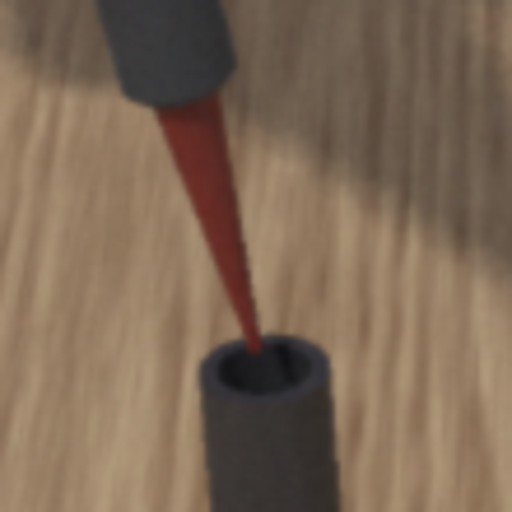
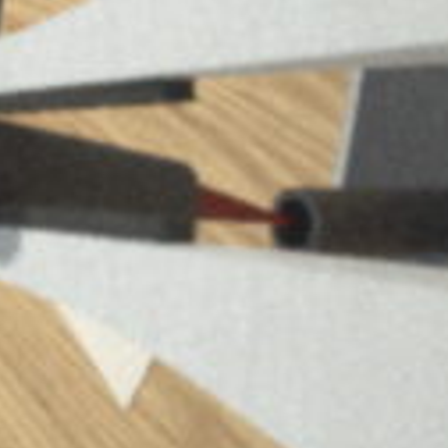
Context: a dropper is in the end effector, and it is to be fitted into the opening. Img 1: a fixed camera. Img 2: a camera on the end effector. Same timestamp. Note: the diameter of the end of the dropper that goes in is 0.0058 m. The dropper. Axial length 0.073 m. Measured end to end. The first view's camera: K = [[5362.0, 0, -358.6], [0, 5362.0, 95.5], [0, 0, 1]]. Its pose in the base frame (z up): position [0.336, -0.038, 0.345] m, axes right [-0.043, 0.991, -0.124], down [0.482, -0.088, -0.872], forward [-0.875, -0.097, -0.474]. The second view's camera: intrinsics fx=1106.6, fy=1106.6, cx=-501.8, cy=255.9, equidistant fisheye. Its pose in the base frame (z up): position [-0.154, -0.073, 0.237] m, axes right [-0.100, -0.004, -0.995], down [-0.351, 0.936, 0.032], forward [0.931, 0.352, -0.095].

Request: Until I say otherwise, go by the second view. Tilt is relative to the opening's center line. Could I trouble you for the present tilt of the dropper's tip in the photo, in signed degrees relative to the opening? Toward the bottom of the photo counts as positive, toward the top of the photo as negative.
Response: +8°
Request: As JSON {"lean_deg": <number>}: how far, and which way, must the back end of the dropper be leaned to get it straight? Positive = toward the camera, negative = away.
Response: {"lean_deg": -7}
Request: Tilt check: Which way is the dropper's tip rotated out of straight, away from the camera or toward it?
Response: The tip is rotated 7° away from the camera.
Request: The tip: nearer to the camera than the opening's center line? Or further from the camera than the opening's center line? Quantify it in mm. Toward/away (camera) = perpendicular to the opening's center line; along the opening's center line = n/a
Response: nearer, 0.4 mm
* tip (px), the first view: [256, 348]
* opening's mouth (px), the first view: [264, 368]
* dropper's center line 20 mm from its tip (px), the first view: [196, 136]
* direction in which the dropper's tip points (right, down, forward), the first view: [0.29, 0.87, 0.40]
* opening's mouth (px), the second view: [293, 224]
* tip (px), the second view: [287, 221]
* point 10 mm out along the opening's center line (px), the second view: [248, 225]
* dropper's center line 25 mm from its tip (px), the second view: [178, 197]
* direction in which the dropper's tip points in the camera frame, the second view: [0.97, 0.11, 0.21]
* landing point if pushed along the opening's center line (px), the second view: [295, 221]
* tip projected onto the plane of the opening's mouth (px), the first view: [257, 367]
